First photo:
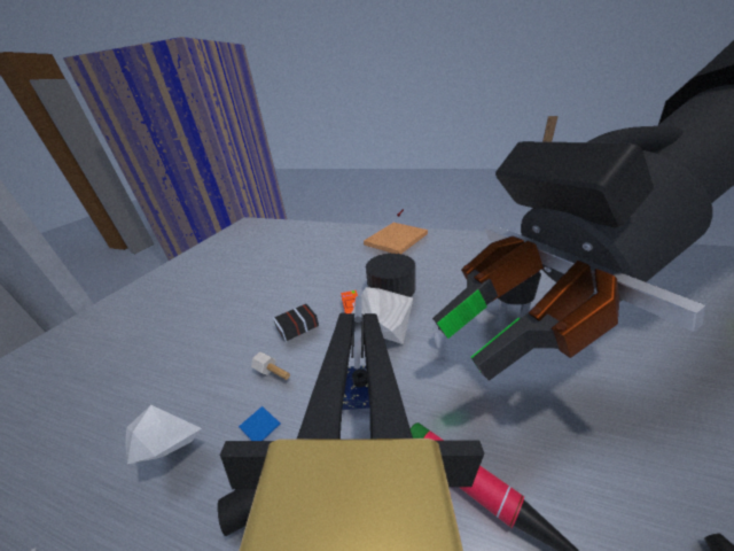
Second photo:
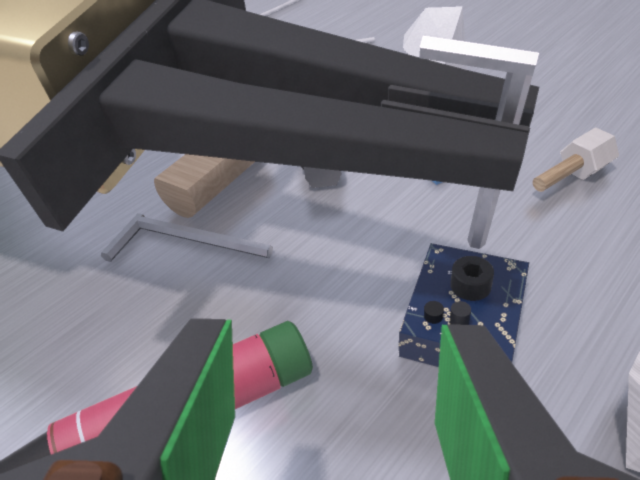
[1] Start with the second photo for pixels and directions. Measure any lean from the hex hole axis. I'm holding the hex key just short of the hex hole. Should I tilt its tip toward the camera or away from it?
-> Toward the camera.
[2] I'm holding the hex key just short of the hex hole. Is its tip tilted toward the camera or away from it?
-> Away from the camera.
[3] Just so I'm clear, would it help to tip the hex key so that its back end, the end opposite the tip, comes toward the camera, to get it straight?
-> No
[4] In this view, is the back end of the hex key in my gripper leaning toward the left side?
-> No
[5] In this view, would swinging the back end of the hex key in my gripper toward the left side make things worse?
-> No
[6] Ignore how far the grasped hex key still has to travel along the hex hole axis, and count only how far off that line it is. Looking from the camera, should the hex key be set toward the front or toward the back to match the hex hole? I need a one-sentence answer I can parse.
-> It should be set toward the front.
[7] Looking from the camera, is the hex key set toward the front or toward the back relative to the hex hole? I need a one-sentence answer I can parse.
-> It is set toward the back.
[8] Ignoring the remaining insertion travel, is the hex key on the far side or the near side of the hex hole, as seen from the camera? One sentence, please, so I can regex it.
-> It is on the far side.
